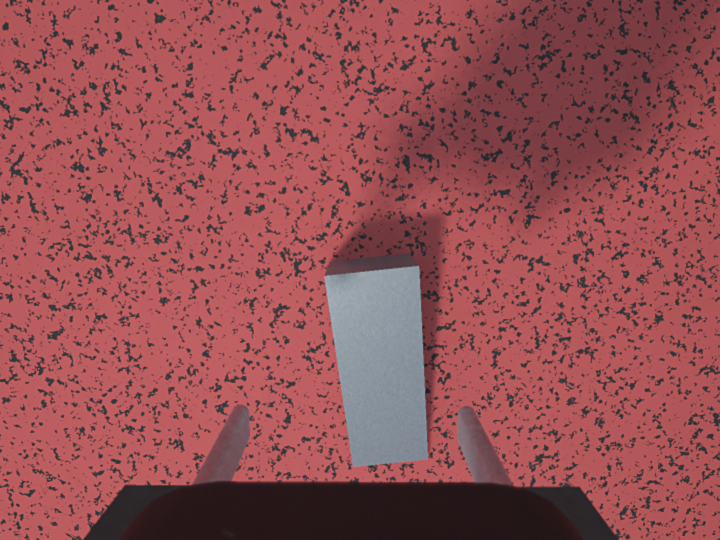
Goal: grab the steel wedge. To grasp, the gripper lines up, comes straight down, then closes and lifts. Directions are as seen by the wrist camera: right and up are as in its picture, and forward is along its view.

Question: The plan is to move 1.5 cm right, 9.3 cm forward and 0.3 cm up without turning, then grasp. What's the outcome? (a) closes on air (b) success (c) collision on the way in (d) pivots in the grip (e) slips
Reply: b

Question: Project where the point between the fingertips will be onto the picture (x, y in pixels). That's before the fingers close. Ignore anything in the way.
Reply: [386, 358]
